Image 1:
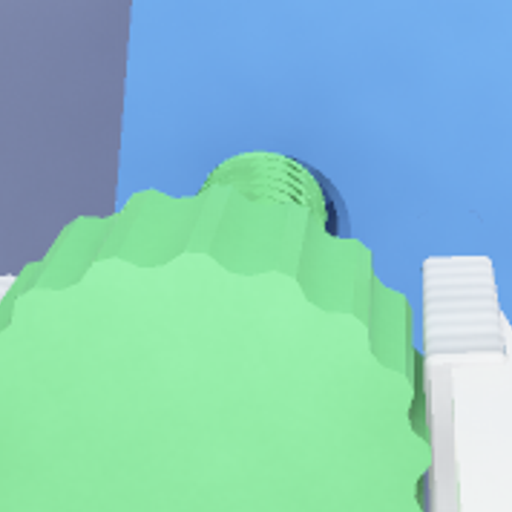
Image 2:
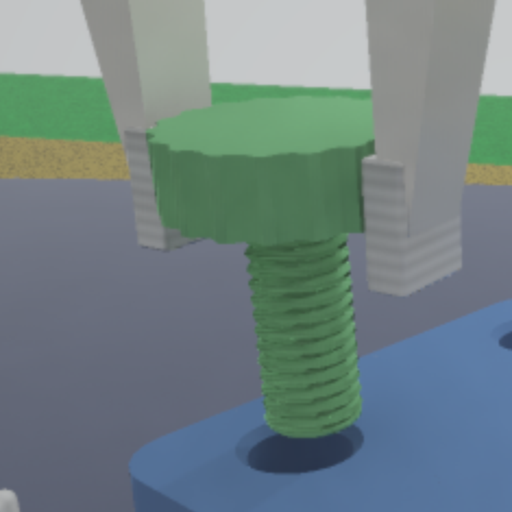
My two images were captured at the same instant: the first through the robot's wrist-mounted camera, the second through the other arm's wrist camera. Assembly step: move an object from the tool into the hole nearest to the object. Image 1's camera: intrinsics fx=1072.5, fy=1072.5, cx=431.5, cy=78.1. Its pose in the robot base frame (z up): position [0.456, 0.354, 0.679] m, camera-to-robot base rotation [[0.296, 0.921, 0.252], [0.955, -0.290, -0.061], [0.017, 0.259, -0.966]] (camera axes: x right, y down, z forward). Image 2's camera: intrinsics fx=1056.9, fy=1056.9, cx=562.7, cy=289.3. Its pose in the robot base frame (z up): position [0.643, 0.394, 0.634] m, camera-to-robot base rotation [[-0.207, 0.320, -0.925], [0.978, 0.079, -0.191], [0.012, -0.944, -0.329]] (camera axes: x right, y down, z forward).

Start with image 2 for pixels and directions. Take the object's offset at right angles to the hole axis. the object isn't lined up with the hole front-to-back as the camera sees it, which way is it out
back, away from the camera
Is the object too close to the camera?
No.
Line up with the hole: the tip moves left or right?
left
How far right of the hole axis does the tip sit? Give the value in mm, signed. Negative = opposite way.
3
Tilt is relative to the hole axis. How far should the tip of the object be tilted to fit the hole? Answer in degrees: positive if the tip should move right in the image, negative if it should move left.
-2°
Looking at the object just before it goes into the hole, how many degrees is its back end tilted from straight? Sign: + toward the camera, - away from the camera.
+3°
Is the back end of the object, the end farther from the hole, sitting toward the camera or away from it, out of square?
Toward the camera
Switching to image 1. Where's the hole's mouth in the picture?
(269, 230)
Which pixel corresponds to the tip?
(262, 208)
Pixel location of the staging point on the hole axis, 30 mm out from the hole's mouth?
(230, 351)
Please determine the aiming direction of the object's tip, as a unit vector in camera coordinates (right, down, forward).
[-0.03, -0.31, 0.95]
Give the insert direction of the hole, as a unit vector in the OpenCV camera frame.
[-0.02, -0.26, 0.97]
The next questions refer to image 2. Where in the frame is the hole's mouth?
(300, 443)
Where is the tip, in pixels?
(314, 415)
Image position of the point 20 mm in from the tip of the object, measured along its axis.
(303, 303)
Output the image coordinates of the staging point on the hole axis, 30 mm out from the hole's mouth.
(286, 266)
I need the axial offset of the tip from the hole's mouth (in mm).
3
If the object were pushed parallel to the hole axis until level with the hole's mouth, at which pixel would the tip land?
(315, 432)
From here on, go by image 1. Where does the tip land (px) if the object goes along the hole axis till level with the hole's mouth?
(265, 199)
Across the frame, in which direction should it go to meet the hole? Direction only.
right
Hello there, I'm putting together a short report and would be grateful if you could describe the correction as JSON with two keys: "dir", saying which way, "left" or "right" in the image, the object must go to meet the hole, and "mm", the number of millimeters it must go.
{"dir": "right", "mm": 2}
